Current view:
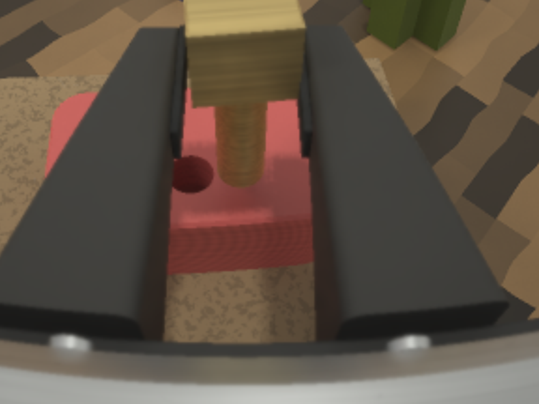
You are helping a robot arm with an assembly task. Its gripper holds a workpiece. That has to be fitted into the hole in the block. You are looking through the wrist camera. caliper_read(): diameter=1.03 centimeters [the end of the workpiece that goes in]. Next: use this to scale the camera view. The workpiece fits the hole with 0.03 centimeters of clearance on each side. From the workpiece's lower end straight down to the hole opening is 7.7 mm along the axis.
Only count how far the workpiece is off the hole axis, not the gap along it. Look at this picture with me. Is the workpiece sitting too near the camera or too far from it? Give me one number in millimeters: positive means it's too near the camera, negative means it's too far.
+3.8 mm
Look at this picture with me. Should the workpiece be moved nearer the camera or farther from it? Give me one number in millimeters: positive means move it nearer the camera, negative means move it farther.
-3.8 mm
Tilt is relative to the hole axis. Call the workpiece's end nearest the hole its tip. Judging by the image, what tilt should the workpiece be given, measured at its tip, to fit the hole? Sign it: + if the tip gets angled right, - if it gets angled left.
-2°
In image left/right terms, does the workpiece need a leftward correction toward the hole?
Yes
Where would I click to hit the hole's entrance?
(190, 174)
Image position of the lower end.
(240, 168)
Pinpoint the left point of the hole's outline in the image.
(167, 174)
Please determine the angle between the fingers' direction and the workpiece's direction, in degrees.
90
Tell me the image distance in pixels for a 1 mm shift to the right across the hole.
4.3
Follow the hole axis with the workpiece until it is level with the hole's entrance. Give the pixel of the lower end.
(239, 187)
